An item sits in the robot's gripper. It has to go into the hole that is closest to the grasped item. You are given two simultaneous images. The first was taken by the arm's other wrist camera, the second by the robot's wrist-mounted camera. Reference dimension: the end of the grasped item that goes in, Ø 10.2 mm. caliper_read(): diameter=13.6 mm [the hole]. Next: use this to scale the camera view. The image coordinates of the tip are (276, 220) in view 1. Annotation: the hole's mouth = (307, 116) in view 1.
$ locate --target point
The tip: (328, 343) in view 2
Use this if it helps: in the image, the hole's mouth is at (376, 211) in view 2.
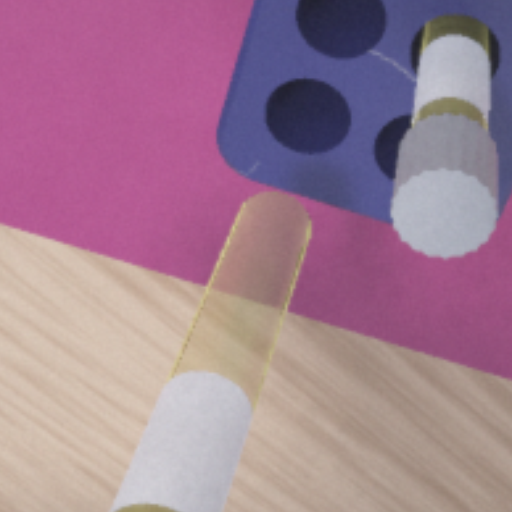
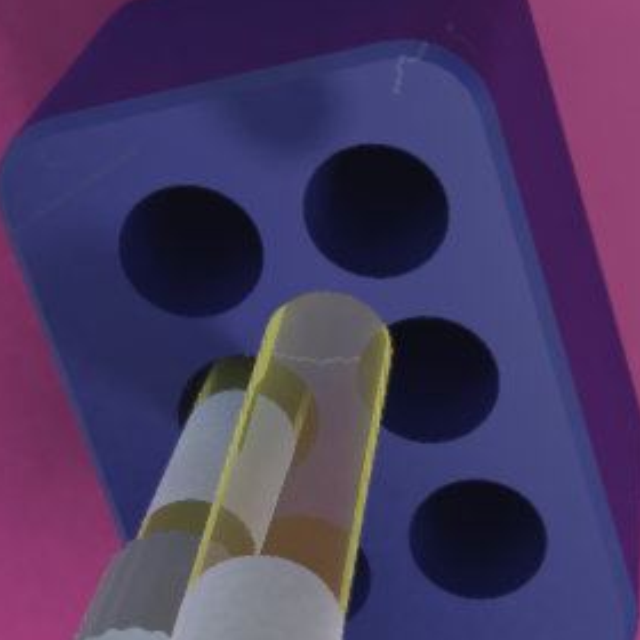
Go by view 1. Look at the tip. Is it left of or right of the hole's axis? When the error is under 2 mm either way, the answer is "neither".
neither
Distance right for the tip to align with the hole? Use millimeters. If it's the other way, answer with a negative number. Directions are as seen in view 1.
+0.4
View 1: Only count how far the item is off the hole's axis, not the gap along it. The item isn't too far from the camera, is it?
Yes, it is.
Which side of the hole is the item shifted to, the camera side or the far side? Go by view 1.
The far side, 0.9 mm.
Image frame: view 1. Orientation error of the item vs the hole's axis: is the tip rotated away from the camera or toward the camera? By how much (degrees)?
0.7° away
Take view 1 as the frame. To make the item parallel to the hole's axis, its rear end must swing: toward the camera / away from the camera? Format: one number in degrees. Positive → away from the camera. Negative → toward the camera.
+0.7
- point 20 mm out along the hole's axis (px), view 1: (288, 184)
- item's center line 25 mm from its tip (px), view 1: (234, 331)
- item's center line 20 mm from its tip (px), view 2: (297, 472)
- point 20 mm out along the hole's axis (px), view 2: (343, 308)
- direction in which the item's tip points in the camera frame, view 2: [-0.03, -0.34, 0.94]
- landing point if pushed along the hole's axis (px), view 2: (376, 202)
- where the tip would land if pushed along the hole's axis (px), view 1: (304, 120)
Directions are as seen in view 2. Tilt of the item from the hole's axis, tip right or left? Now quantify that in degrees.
2.5° left
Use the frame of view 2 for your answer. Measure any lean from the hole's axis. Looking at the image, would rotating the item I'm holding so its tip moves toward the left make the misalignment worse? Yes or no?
Yes
